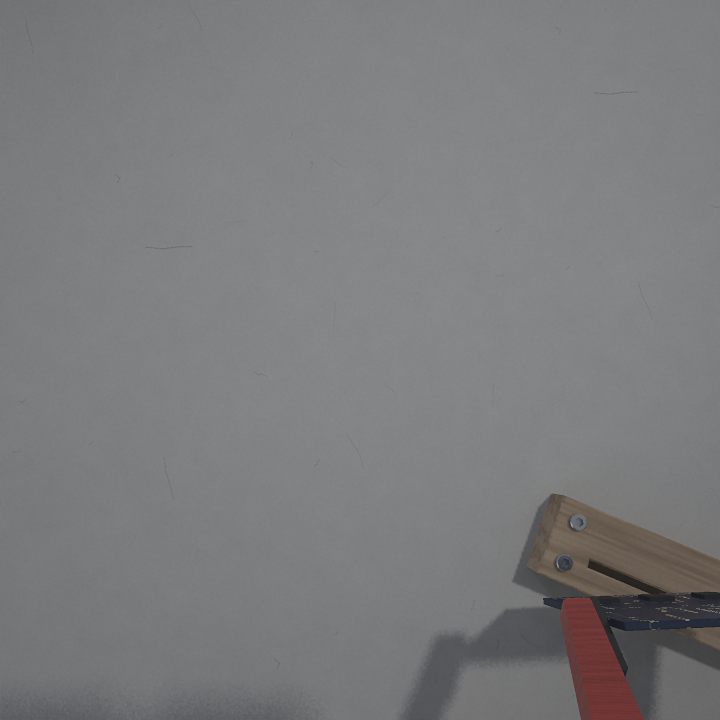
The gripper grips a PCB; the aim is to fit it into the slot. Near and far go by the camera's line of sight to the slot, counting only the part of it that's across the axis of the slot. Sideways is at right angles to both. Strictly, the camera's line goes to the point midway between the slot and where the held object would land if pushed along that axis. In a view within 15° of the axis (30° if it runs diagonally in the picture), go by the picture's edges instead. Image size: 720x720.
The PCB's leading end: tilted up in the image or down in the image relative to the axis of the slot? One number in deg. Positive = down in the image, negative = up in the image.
7
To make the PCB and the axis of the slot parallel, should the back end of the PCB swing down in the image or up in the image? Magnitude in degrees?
7° down
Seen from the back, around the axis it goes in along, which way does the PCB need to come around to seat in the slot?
Clockwise
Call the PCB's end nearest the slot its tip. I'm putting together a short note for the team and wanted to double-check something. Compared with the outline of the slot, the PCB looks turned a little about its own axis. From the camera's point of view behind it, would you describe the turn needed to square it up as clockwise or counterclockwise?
Clockwise
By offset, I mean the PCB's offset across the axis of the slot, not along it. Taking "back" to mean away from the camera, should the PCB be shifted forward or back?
back
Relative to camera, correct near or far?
Far
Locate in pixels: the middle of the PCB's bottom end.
(626, 597)
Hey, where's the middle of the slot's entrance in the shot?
(670, 598)
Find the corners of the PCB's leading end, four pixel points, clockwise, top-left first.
(544, 597), (707, 591), (708, 597), (544, 604)
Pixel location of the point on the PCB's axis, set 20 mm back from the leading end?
(668, 606)
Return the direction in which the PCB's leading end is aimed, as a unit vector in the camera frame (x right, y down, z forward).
[-0.06, 0.28, 0.96]
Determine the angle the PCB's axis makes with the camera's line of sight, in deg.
27
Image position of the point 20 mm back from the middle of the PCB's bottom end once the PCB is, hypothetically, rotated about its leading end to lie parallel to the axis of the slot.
(665, 617)
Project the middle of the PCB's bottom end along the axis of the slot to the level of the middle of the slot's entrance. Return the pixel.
(622, 595)
